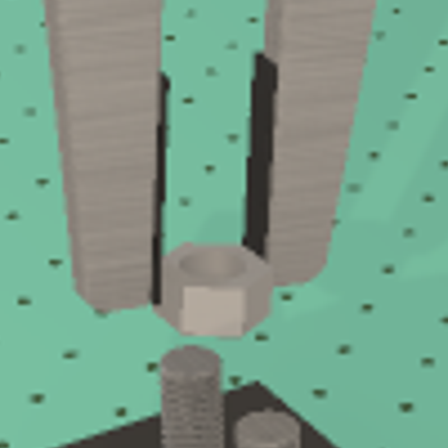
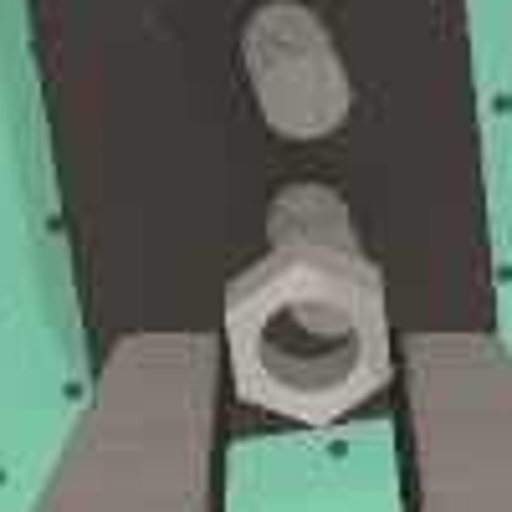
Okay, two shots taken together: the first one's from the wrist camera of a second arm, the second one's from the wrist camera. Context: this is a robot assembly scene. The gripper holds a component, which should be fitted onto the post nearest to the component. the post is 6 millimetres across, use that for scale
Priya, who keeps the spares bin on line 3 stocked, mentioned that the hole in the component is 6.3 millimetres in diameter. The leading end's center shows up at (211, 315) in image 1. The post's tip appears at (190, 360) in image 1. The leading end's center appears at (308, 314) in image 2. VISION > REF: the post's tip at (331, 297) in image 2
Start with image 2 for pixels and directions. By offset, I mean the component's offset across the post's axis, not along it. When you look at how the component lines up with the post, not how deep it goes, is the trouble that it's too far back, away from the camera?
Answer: No
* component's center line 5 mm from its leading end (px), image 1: (213, 266)
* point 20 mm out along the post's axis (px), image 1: (184, 169)
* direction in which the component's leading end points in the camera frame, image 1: [-0.06, 0.90, 0.44]
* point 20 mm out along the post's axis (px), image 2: (369, 418)
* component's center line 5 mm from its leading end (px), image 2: (309, 345)
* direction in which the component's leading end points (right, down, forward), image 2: [0.00, -0.40, 0.92]
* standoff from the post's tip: 4.7 mm
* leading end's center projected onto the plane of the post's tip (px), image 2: (301, 289)
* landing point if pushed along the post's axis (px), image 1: (212, 358)
